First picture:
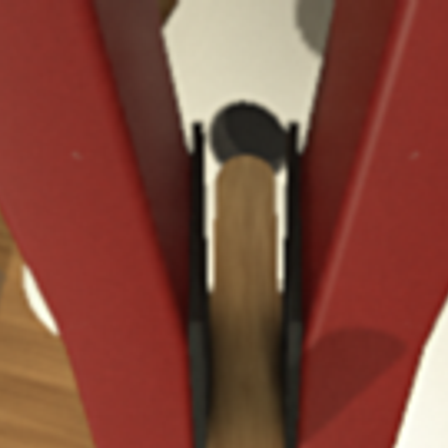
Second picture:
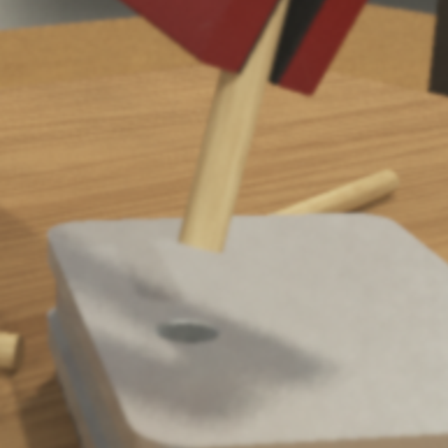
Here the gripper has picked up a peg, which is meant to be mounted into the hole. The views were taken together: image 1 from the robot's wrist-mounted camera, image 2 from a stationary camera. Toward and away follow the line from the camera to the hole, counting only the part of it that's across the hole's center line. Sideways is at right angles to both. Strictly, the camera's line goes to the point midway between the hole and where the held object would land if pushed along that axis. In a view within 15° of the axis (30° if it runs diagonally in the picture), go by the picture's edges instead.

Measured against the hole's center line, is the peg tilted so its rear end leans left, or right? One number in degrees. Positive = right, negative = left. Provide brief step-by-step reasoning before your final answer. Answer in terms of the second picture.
Leading end at [199, 247]
20 mm back along its center line: [235, 108]
If it were straight, that would be at [206, 107]
The difference has a component of 29.5 px right
At about 7.2 px/mm, that's 29.5 / 7.2 = 4.1 mm
Its rear end leans asin(4.1 / 20) = 12° that way, so its leading end points left
=> 12
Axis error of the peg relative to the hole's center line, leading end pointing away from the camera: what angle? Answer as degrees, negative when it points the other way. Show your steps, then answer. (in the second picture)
If it were straight, the peg would be seen about 73° from end-on
It's seen about 86° from end-on
Its rear end leans 86 - 73 = 13° away from the camera, so its leading end points toward the camera
=> -13
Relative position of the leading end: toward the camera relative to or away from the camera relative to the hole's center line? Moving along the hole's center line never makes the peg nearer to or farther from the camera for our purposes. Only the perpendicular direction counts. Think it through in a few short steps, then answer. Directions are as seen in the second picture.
The second picture: leading end at [199, 247], hole at [187, 331]
The first picture: leading end at [245, 186], hole at [248, 143]
Let g be the gap along the axis, d the offset away from the second picture's camera, and s the offset to the right in the second picture
s ≈ 1.3 mm
In the second picture it looks 12.1 mm out along the axis: 0.94 g + 0.35 d = 12.1
In the first picture it looks 3.7 mm out along the axis: 0.53 g - 0.82 d + 0.22 s = 3.7
Solving: g = 11.6 mm, d = 3.4 mm
=> away
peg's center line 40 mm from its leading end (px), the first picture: [245, 410]
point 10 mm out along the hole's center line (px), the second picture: [190, 265]
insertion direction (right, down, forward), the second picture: [-0.01, 0.91, 0.41]
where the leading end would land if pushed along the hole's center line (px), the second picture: [196, 323]
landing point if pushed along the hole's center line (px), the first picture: [277, 134]
